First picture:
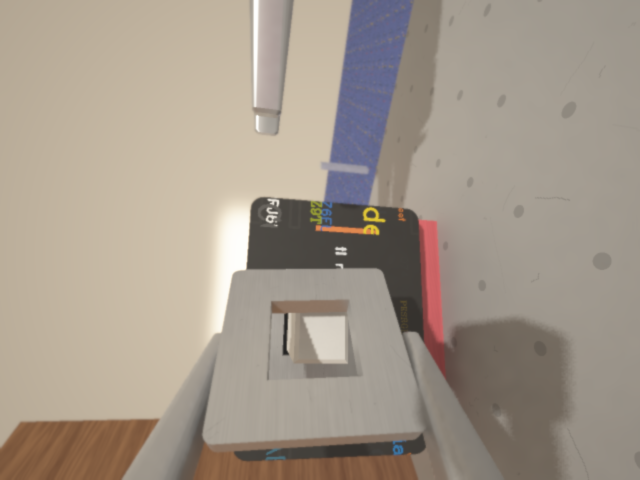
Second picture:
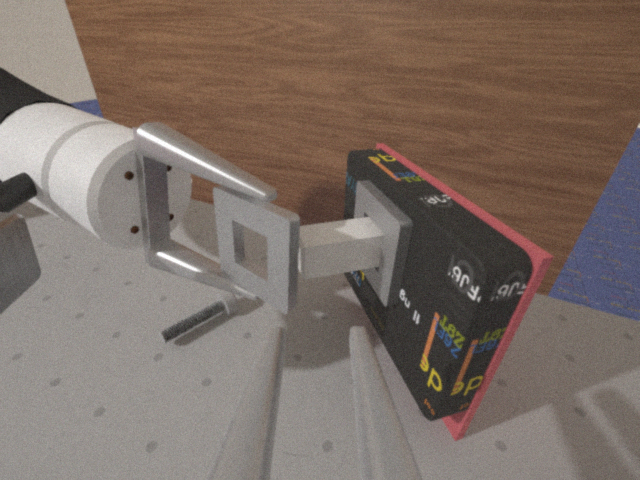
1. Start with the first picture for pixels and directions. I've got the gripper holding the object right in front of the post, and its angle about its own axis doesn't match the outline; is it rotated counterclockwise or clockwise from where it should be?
It's rotated 2° counterclockwise from where it should be.
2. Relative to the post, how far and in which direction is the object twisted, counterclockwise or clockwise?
It's twisted 2° counterclockwise.
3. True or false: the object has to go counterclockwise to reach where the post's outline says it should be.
False.
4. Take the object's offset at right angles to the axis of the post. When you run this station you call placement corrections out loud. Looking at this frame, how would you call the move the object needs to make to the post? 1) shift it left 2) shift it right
2
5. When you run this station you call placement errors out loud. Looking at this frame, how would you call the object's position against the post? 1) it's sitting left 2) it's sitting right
1
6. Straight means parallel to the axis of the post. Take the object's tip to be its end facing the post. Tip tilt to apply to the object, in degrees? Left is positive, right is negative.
+4°
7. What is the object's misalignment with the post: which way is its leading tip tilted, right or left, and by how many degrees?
Right, 4 degrees
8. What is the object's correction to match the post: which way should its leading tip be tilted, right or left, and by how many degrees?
Left, 4 degrees
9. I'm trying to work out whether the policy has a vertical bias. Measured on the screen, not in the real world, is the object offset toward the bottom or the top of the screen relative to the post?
Bottom
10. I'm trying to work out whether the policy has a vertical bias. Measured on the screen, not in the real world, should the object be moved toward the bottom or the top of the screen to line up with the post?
Top
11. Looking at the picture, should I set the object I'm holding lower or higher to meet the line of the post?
higher
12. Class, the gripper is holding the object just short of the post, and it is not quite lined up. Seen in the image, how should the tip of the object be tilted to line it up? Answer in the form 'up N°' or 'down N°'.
up 35°
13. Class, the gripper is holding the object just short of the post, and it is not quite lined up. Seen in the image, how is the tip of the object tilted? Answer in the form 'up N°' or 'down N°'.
down 35°
